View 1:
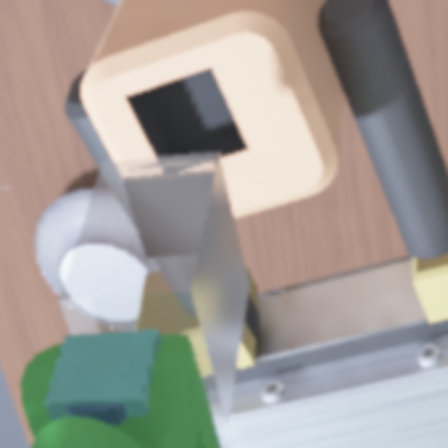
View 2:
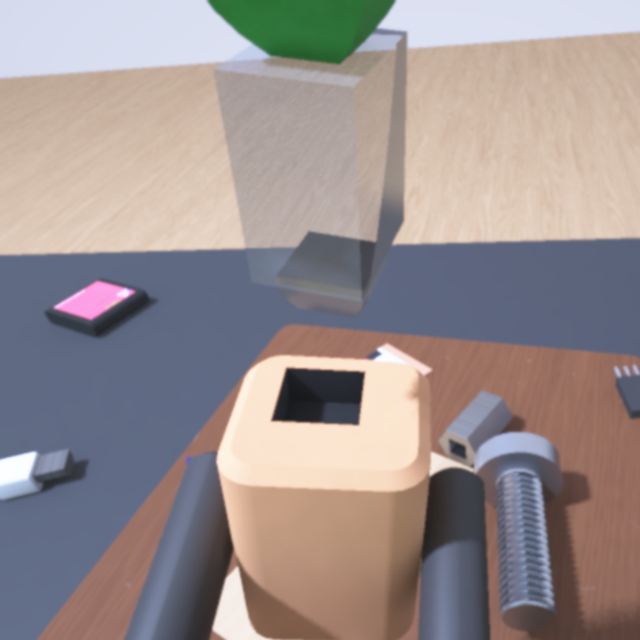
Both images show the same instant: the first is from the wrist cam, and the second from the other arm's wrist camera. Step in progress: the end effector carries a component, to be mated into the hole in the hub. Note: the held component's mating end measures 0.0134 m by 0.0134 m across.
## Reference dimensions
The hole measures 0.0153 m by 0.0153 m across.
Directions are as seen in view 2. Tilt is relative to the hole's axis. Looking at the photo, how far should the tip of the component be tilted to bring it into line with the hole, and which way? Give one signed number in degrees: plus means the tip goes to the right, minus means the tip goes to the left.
-2.3°
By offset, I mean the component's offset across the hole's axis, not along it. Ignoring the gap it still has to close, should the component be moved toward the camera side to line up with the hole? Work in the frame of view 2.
No
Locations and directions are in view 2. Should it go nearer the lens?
No
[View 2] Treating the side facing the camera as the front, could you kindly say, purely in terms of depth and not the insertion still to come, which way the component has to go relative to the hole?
Toward the back
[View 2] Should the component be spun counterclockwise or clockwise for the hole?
Counterclockwise
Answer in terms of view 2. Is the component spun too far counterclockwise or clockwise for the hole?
Clockwise
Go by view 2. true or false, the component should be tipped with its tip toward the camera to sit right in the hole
true
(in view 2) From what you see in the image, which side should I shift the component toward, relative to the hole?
The left
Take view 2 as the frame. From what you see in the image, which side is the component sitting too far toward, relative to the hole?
The right
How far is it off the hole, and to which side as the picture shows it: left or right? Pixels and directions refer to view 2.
3.3 mm to the right
